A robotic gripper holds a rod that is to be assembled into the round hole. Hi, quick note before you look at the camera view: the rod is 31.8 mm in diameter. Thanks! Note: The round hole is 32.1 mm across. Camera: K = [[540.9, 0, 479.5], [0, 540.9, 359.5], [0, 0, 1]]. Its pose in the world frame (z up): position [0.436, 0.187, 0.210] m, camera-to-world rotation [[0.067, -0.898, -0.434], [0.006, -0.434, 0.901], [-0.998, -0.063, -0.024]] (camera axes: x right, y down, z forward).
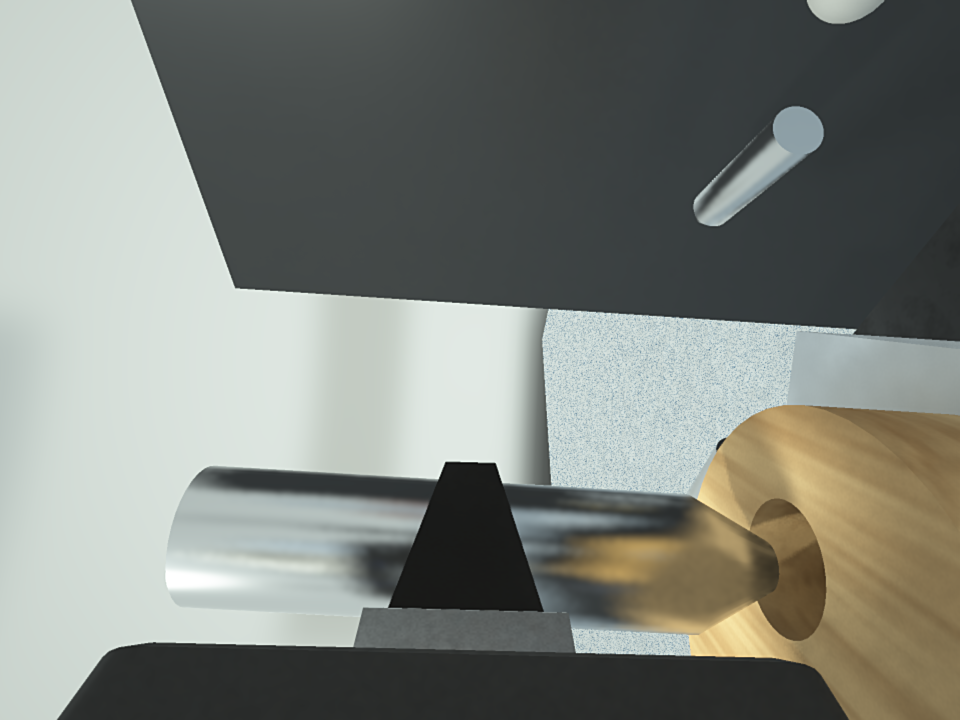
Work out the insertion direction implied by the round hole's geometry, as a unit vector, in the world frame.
[0.00, 0.00, -1.00]
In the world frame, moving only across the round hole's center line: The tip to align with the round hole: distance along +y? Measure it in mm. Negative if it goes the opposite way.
0
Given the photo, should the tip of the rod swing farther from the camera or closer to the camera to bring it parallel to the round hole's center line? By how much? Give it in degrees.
0 degrees
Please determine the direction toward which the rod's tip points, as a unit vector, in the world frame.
[0.00, 0.00, -1.00]
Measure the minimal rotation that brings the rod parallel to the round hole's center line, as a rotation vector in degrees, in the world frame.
[0, 0, 0]
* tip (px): (764, 565)
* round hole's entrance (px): (782, 566)
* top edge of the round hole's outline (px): (773, 498)
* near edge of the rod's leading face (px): (778, 566)
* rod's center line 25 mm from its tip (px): (662, 560)
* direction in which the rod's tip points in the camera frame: [1.00, 0.06, 0.02]
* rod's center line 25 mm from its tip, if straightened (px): (662, 560)
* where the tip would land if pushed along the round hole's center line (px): (782, 566)
